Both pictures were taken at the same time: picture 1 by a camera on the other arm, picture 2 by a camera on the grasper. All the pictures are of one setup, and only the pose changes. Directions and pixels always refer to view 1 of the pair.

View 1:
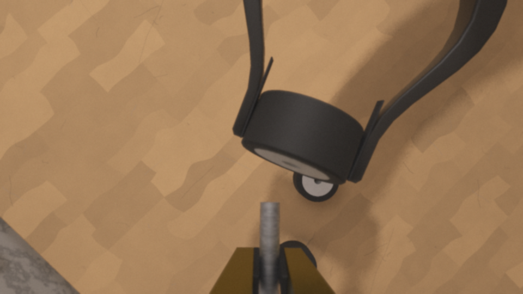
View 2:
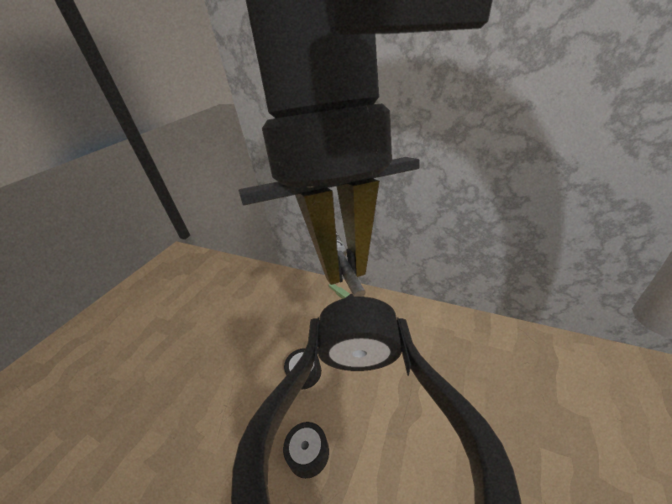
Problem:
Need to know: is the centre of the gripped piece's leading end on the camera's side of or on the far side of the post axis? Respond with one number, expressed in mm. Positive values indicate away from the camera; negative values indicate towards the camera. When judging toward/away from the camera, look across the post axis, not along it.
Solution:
1.1

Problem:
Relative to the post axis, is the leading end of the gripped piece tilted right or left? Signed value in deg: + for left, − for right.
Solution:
21

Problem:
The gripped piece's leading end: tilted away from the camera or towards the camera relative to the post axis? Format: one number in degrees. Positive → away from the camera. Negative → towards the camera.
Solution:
-3

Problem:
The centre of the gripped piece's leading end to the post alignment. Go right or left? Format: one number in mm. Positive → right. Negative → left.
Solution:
-7.8

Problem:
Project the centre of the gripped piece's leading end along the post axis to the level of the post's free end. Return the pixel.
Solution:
(290,202)

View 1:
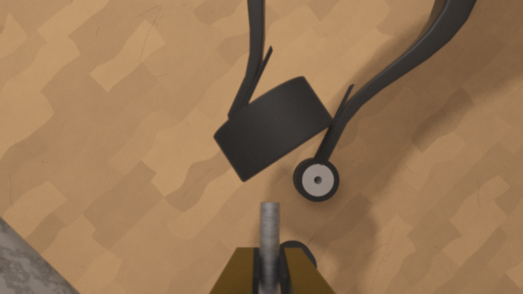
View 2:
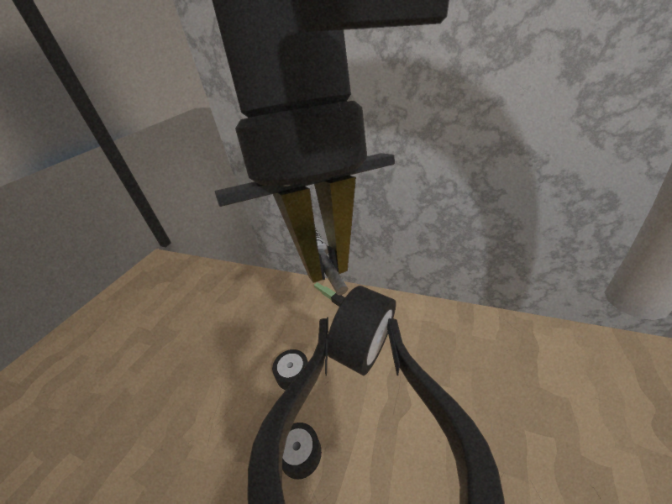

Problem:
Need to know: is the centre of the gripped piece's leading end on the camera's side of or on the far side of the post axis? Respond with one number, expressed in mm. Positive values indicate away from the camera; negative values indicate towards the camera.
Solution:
1.7

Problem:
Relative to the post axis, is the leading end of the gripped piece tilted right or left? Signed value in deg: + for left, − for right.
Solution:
-34

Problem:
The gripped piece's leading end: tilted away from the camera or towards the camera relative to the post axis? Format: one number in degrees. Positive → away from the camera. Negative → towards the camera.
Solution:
5

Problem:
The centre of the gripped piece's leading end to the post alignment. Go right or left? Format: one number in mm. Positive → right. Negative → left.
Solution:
-6.9

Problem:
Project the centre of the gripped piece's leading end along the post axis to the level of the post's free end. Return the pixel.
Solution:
(288,202)
